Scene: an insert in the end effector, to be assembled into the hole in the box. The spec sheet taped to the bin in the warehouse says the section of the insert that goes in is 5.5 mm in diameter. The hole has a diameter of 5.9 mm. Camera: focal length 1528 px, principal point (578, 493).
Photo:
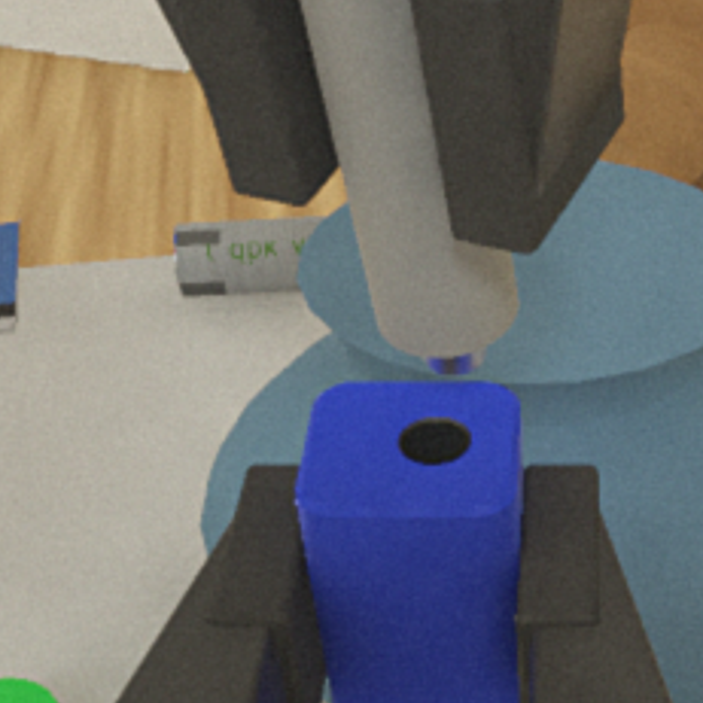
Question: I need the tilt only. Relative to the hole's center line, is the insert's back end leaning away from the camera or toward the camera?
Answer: Toward

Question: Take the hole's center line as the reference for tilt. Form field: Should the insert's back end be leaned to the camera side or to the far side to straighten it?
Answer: The back end should be leaned 4.0° to the far side.

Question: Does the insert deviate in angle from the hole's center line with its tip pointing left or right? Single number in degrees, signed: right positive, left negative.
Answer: 5.2

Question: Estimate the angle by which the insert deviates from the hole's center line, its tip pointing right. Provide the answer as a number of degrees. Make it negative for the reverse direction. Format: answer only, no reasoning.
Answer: 5.2

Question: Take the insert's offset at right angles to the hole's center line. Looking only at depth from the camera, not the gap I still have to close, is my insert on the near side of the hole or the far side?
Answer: It's on the far side.
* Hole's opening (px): (434, 440)
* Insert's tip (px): (456, 355)
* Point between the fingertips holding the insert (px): (431, 157)
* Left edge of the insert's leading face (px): (425, 359)
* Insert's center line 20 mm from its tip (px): (419, 163)
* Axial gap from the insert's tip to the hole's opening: 4.6 mm
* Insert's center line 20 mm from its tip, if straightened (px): (442, 150)
